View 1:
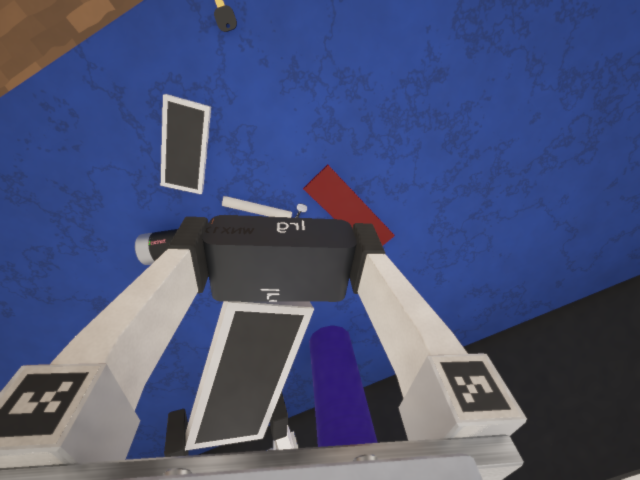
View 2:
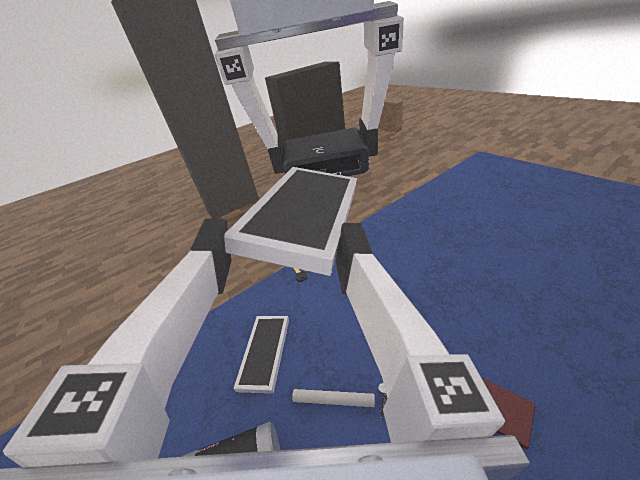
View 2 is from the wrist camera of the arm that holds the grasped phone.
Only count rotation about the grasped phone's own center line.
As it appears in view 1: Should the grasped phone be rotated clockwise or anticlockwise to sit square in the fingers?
Clockwise
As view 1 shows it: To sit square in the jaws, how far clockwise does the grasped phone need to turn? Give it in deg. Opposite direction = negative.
1.6
